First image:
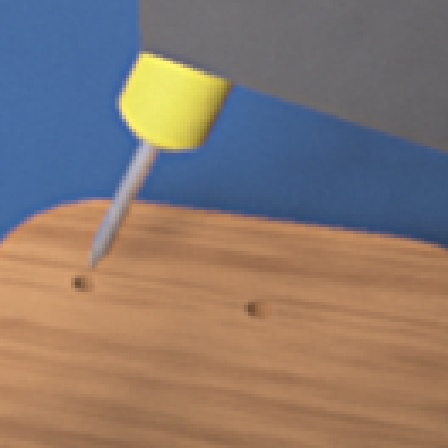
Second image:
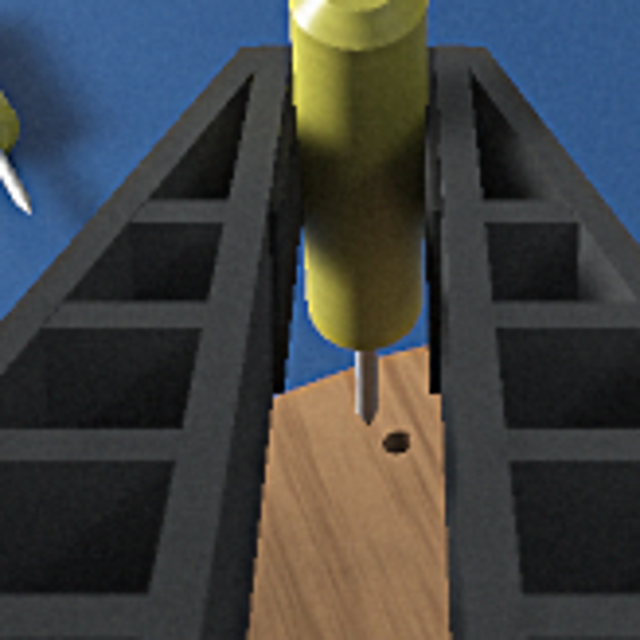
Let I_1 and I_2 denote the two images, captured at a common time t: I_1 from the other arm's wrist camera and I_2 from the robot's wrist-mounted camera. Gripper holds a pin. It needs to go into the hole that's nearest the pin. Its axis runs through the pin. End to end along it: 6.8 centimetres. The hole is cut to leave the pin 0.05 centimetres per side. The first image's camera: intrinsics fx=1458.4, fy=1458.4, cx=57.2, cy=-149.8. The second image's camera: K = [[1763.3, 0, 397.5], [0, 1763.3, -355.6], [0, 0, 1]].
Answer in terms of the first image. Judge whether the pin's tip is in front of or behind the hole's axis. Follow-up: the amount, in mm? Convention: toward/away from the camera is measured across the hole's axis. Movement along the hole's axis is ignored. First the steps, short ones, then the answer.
The first image: tip at [90, 267], hole at [85, 282]
The second image: tip at [368, 424], hole at [398, 442]
Let g be the gap along the axis, d the offset away from the first image's camera, and s the offset to the right in the first image
s ≈ 0.6 mm
In the first image it looks 1.7 mm out along the axis: 0.77 g + 0.64 d = 1.7
In the second image it looks -2.6 mm across the axis (right is positive): 0.91 d + 0.4 s = -2.6
Solving: g = 4.8 mm, d = -3.1 mm
=> 3.1 mm in front
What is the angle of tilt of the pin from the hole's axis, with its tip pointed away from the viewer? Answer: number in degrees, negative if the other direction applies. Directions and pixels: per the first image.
3
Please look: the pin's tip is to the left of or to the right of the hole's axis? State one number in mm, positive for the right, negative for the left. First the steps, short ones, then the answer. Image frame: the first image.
Tip at [90, 267], hole at [85, 282]
Gap along the axis ≈ 4.7 mm
Pushed straight in, it lands at [90, 300]
Its miss has a component of 5.1 px to the right
Scale that way ≈ 8.32 px/mm
Offset = 5.1 / 8.32 = 0.6 mm
=> 0.6
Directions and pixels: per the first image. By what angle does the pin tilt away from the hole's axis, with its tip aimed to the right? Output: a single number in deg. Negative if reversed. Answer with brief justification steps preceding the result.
Tip at [90, 267]
20 mm back along its center line: [153, 139]
If it were straight, that would be at [88, 124]
The difference has a component of 65.0 px to the right
At about 8.9 px/mm, that's 65.0 / 8.9 = 7.3 mm
Its top leans asin(7.3 / 20) = 21° that way, so its tip points to the left
=> -21
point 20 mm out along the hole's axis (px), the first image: [82, 144]
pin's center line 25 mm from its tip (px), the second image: [365, 286]
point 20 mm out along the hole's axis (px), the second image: [364, 281]
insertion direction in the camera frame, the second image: [0.16, 0.93, 0.33]
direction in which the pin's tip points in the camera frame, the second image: [0.00, 0.78, 0.63]
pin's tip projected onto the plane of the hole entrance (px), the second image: [375, 461]
